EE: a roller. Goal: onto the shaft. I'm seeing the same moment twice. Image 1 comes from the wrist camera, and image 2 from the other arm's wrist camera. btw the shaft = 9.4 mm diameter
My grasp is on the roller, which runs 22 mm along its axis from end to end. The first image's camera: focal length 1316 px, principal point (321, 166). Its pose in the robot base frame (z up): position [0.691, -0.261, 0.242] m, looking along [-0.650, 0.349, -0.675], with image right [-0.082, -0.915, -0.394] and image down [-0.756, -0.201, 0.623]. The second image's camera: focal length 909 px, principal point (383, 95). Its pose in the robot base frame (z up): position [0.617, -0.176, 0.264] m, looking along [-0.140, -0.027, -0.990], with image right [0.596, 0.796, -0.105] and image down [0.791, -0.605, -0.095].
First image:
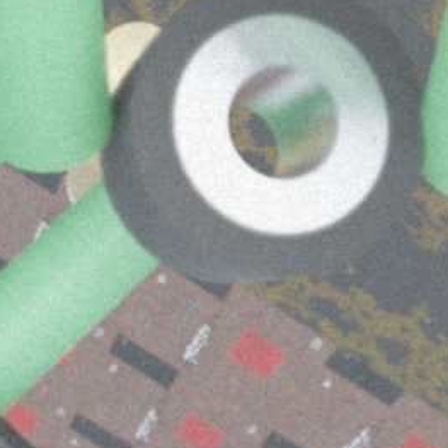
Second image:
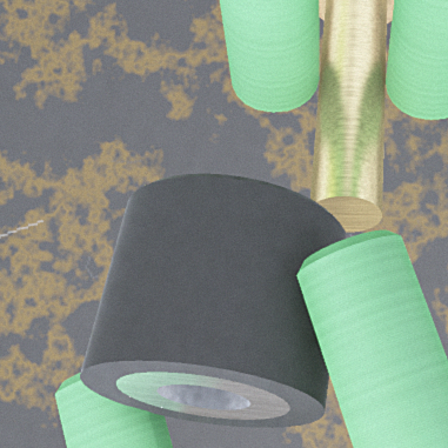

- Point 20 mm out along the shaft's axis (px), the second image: (337, 368)
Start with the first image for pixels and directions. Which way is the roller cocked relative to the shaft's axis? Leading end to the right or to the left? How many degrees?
Left, 6°
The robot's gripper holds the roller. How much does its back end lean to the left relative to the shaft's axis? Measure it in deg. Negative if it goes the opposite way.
-6
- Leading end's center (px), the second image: (239, 222)
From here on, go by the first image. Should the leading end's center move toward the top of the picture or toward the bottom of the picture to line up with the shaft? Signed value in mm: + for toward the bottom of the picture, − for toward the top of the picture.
-9
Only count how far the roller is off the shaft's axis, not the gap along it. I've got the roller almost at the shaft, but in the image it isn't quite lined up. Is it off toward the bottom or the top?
bottom
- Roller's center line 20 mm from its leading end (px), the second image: (207, 381)
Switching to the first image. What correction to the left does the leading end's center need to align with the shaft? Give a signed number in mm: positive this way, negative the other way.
10
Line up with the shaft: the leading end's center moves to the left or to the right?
Left
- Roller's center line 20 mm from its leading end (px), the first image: (278, 125)
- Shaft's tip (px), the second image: (345, 214)
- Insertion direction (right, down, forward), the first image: [-0.18, 0.11, 0.98]
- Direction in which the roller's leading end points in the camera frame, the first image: [-0.29, 0.11, 0.95]
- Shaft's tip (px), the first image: (138, 65)
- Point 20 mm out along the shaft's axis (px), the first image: (148, 25)
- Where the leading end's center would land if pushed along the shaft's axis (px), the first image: (228, 154)
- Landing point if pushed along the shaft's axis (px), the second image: (240, 210)
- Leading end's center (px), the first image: (229, 152)
